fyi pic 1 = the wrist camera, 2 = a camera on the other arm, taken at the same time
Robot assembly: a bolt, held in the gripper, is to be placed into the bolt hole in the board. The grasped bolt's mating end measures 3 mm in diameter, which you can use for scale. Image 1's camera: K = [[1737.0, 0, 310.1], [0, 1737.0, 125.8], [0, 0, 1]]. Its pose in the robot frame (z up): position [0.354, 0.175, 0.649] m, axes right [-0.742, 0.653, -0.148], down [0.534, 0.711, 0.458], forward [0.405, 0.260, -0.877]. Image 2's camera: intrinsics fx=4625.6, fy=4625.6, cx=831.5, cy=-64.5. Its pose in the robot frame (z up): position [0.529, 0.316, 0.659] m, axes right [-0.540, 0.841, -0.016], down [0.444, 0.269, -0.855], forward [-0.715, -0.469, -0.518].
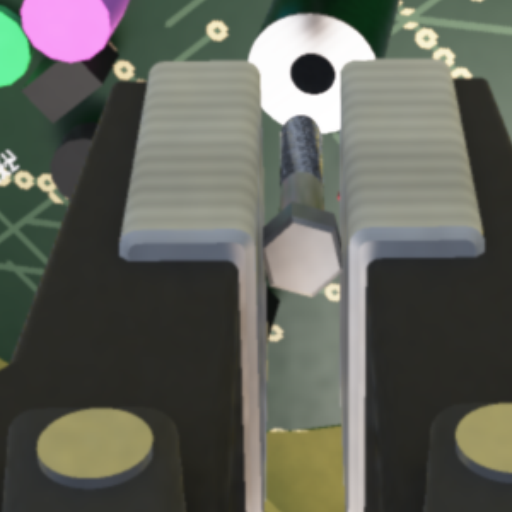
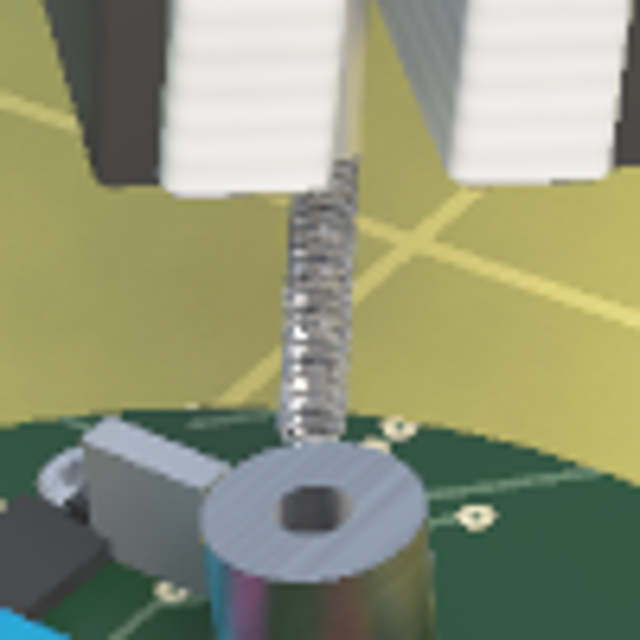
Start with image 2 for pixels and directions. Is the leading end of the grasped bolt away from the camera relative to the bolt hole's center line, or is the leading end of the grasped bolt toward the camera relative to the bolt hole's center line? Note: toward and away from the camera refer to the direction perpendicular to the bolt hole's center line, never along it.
toward

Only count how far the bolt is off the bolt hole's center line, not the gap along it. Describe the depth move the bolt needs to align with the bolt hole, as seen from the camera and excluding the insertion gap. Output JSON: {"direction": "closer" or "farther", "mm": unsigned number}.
{"direction": "farther", "mm": 1.9}

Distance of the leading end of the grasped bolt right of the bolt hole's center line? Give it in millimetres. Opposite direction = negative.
0.2

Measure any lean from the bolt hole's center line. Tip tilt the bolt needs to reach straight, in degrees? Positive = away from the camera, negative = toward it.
+11°

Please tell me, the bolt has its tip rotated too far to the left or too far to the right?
Too far to the left.

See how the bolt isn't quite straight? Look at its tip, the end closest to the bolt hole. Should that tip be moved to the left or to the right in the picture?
Right
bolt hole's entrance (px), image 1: x=312, y=74
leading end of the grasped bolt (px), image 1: x=300, y=132
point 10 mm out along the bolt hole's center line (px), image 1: x=292, y=135
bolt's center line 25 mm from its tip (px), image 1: x=302, y=258
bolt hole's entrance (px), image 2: x=313, y=510
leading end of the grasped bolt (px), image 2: x=311, y=429
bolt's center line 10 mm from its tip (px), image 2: x=323, y=217
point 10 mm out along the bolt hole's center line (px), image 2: x=296, y=327
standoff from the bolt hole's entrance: 5.9 mm
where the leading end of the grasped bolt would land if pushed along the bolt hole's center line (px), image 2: x=321, y=536
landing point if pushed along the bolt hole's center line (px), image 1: x=312, y=97

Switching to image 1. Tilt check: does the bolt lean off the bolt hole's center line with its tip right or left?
left

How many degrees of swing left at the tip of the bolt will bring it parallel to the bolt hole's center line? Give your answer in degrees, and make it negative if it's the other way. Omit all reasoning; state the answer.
-6
